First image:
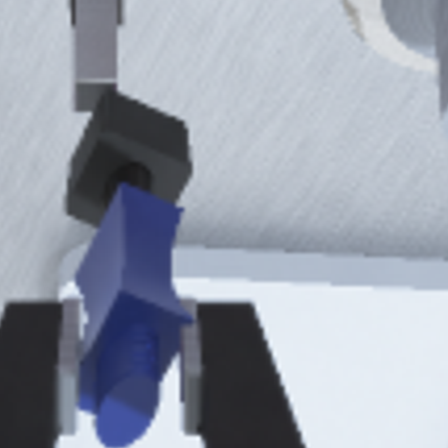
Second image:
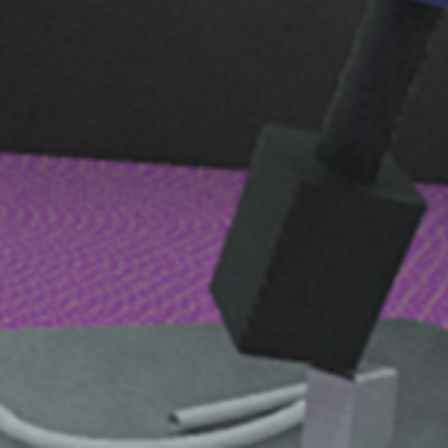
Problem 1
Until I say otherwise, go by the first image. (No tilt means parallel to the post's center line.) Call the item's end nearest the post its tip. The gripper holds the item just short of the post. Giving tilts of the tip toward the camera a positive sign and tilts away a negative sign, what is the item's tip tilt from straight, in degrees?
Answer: -21°
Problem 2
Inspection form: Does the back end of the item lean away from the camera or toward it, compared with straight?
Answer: The back end leans 21° toward the camera.
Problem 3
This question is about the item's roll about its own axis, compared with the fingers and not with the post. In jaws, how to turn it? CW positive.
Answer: -25°
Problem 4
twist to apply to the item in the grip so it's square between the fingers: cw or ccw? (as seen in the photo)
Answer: ccw
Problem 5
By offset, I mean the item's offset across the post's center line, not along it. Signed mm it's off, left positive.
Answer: -5 mm
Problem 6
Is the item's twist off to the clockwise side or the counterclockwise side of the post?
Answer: clockwise
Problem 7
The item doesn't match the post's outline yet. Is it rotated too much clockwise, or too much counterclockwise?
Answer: It's rotated too much clockwise.
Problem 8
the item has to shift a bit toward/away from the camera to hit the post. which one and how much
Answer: toward, 7 mm
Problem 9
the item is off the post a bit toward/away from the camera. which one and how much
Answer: away, 7 mm
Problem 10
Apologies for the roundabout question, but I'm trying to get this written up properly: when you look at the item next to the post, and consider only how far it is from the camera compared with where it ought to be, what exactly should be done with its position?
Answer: Move it closer to the camera
